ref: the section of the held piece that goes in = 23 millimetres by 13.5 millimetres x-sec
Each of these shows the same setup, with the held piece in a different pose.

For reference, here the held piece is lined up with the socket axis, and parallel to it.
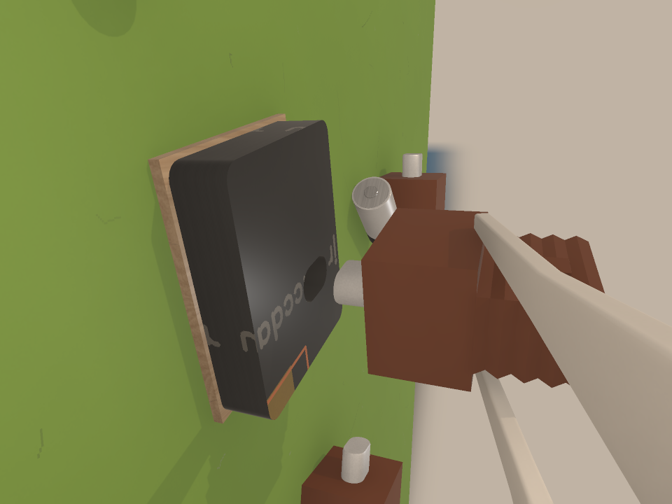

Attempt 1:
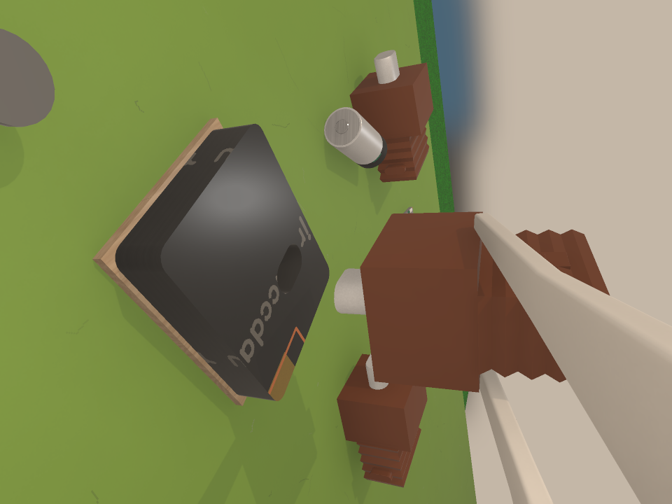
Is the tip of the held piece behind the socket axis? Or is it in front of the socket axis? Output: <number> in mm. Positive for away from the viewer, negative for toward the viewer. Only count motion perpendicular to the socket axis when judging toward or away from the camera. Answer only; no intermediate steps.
-8.3
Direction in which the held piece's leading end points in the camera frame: [-0.94, -0.01, 0.34]

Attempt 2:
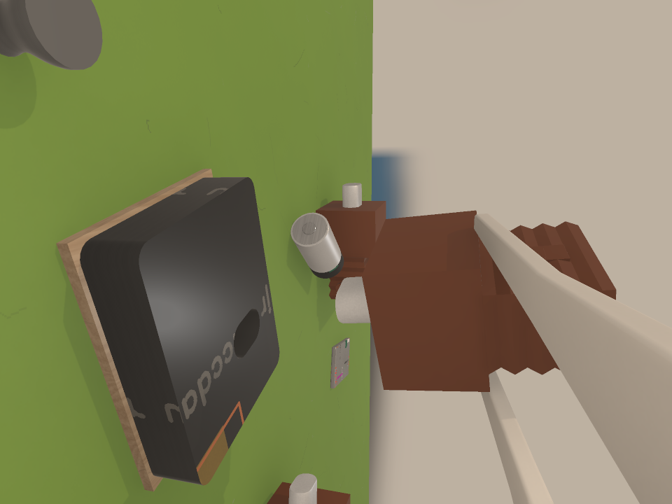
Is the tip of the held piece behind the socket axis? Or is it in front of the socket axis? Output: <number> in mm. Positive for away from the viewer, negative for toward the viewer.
+0.3
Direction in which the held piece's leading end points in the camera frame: [-0.95, 0.07, 0.30]

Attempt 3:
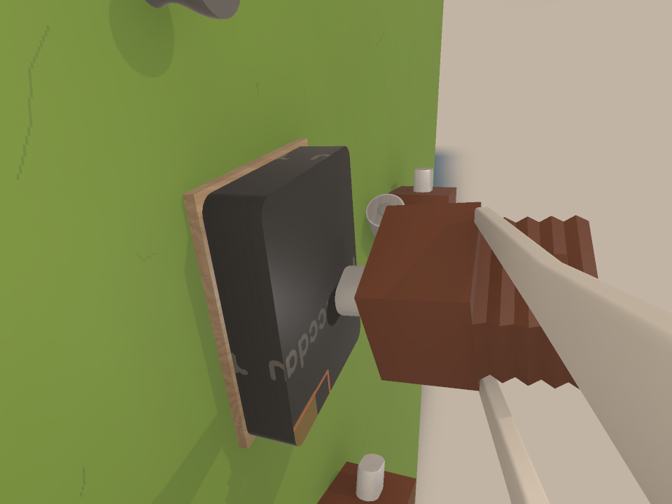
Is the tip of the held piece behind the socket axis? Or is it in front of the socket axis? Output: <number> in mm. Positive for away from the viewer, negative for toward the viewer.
-3.3
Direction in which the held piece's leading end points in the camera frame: [-0.92, 0.00, 0.38]

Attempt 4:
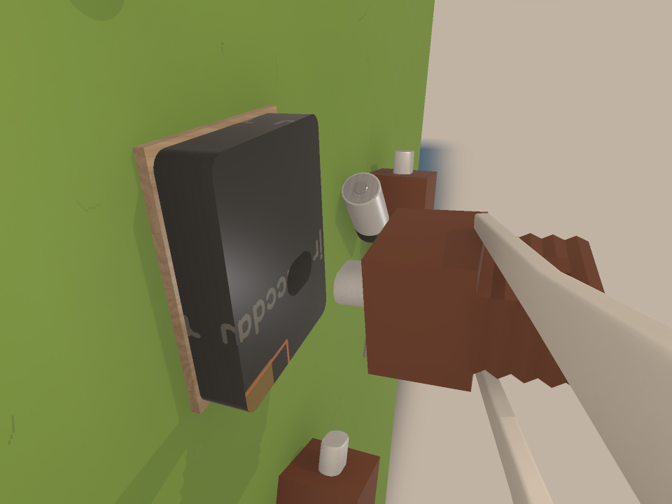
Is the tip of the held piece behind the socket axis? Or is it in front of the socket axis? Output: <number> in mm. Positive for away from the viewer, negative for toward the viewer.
+2.0
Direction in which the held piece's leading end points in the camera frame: [-0.94, -0.08, 0.34]

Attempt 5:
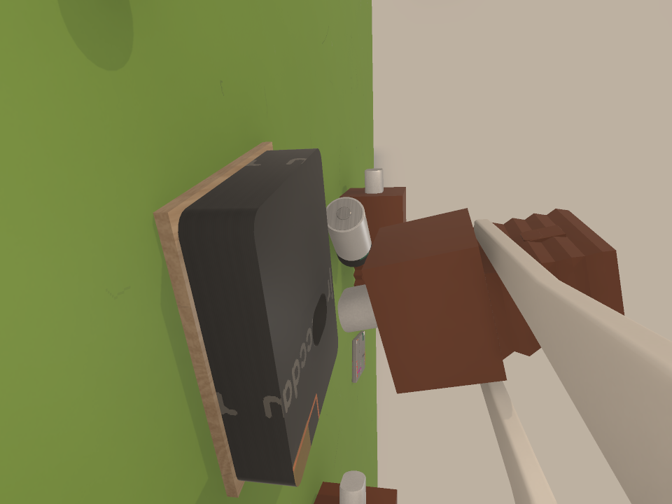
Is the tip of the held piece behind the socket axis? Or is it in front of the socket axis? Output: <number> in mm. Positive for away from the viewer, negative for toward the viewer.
+6.3
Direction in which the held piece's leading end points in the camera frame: [-0.94, 0.21, 0.28]

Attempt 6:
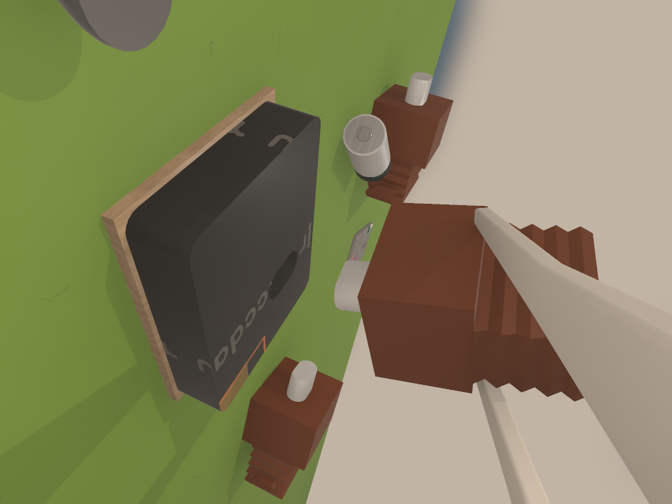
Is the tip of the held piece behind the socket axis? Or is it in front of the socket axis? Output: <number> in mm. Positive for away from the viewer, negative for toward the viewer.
+5.1
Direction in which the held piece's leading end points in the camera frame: [-0.94, -0.08, 0.34]

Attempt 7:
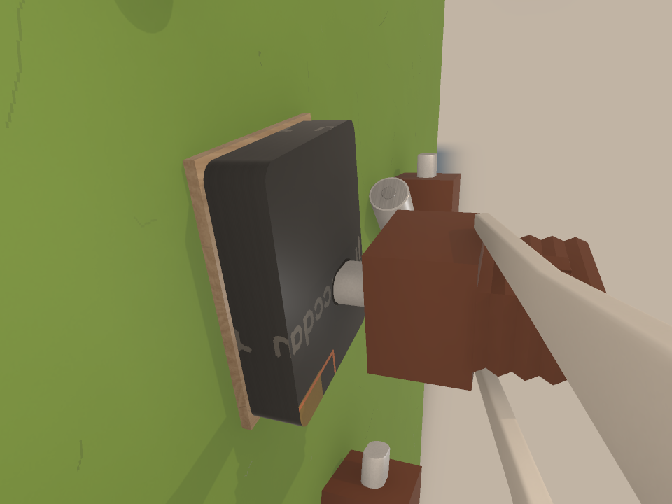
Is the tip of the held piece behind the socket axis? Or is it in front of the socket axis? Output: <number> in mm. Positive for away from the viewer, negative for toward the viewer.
-0.3
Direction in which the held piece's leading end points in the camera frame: [-0.94, -0.07, 0.34]
